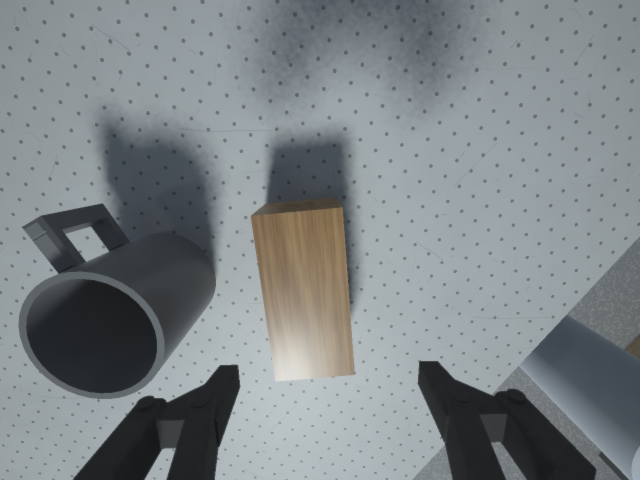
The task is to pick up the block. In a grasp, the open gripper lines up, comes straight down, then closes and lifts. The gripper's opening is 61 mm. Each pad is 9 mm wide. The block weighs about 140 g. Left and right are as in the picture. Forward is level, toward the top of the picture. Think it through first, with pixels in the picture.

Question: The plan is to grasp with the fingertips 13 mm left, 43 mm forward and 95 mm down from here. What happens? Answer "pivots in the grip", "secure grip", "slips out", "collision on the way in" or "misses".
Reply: Open fingertips: (252, 208) and (353, 206)
Their height above the table: 24 mm
Way in: clear.
The fingers overlap it by 24 mm from their tips.
Width at the pads: 49 mm
Once gripped, the pads press on it about 5° from head-on.
Weight: about 140 g
Center of mass: (307, 284), 51 mm horizontally from the middle of where it's gripped
The pads can hold that.
Answer: secure grip
